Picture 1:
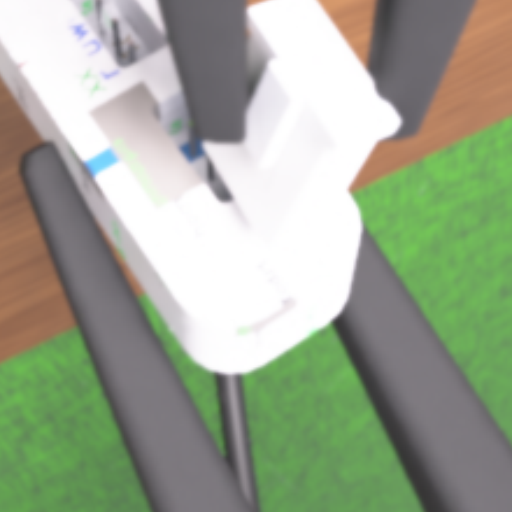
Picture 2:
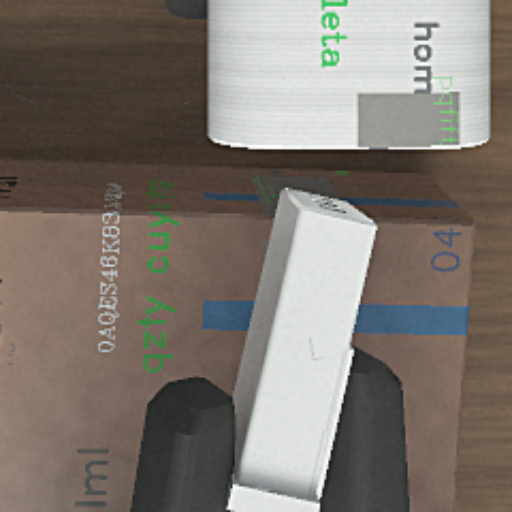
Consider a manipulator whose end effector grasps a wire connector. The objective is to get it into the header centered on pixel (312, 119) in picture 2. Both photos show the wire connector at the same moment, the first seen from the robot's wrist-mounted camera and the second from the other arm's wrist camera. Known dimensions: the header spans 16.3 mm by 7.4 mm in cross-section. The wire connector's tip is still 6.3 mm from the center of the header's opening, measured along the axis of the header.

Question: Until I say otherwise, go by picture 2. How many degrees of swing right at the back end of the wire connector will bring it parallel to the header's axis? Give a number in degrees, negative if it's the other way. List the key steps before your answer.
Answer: Tip at (326, 203)
20 mm back along its center line: (274, 428)
If it were straight, that would be at (326, 428)
The difference has a component of 51.6 px left
At about 11.38 px/mm, that's 51.6 / 11.38 = 4.5 mm
Its back end leans asin(4.5 / 20) = 13° that way, so its tip points right
Answer: 13
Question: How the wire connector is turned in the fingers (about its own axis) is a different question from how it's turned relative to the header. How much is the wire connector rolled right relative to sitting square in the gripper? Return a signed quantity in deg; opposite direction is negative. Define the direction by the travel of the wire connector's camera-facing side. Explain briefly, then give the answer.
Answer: Across its tip, its midline runs from (289, 195) to (362, 212)
Square in the fingers, that would run from (296, 198) to (355, 209)
So it's rolled about 29° left
Answer: -29
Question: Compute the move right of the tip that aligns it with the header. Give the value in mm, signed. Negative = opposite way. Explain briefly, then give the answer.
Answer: Tip at (326, 203), header at (312, 119)
Gap along the axis ≈ 6.3 mm
Pushed straight in, it lands at (326, 133)
Its miss has a component of 13.7 px right
Scale that way ≈ 10.73 px/mm
Offset = 13.7 / 10.73 = 1.3 mm
Answer: -1.3
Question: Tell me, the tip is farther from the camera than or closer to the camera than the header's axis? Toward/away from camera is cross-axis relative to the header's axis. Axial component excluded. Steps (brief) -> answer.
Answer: Picture 2: tip at (326, 203), header at (312, 119)
Picture 1: tip at (259, 189), header at (209, 141)
Let g be the gap along the axis, d the offset away from picture 2's camera, and s the offset to the right in picture 2
s ≈ 1.3 mm
In picture 2 it looks 7.5 mm out along the axis: 0.99 g - 0.11 d = 7.5
In picture 1 it looks -5.6 mm out along the axis: 0.49 g + 0.71 d - 0.5 s = -5.6
Solving: g = 6.3 mm, d = -11.3 mm
Answer: closer
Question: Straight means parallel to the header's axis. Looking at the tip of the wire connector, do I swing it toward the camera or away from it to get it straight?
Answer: Toward
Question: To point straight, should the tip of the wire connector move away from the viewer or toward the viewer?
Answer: toward
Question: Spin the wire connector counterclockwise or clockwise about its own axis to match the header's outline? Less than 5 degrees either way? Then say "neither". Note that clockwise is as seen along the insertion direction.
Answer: neither
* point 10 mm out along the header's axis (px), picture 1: (208, 99)
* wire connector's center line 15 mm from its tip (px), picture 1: (295, 117)
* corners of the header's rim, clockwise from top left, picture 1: (148, 108), (199, 80), (272, 176), (221, 207)
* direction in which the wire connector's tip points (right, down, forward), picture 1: [-0.23, 0.56, 0.80]
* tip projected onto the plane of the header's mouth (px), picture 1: (258, 213)
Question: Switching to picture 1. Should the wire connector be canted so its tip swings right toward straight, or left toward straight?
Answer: Right
